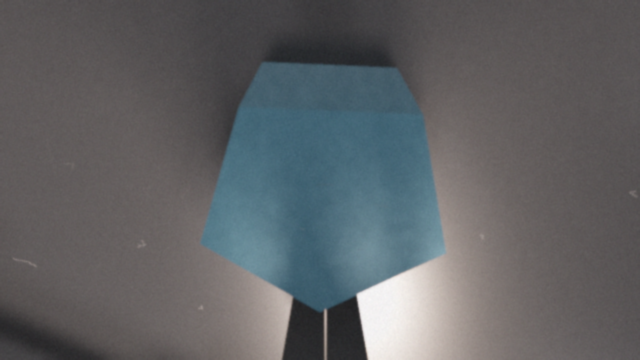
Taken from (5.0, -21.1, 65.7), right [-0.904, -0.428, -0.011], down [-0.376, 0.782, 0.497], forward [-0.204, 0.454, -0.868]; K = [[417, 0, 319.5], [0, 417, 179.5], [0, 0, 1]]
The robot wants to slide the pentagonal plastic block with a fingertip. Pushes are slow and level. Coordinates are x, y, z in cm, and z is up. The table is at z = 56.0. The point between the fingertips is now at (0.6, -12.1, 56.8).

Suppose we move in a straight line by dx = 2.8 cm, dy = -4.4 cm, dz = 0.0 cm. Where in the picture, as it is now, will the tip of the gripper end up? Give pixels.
(299, 173)

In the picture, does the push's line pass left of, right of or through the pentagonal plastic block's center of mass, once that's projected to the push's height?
Left of it

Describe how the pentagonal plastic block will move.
It slides, and turns clockwise by about 20° (seen from above).
